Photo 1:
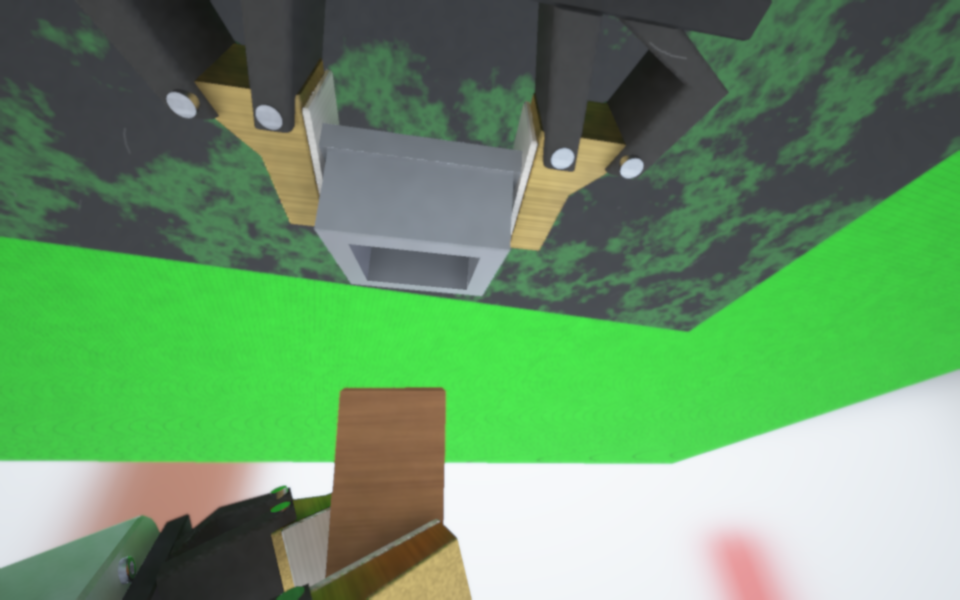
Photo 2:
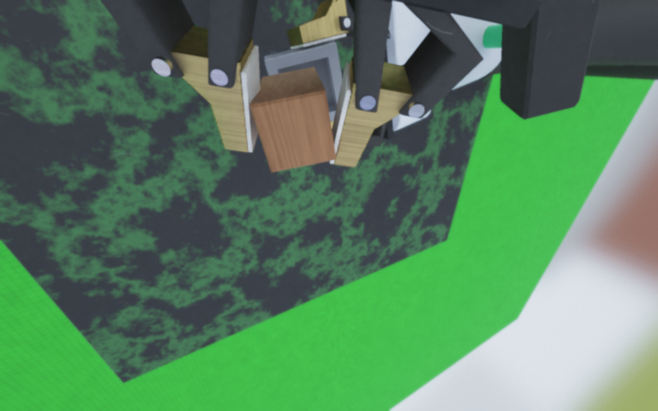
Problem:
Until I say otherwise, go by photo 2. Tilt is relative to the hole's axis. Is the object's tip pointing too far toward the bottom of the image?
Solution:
No
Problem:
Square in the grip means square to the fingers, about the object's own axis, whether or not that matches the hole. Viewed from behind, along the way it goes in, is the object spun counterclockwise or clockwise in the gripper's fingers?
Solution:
counterclockwise
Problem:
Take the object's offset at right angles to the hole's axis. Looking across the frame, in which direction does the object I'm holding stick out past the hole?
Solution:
To the left.
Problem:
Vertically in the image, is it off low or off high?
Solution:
High
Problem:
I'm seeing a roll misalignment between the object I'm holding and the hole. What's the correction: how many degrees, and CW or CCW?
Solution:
2° CCW
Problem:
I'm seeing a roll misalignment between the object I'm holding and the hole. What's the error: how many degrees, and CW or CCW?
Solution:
2° CW
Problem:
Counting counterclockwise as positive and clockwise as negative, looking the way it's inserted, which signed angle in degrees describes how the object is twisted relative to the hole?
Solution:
-2°
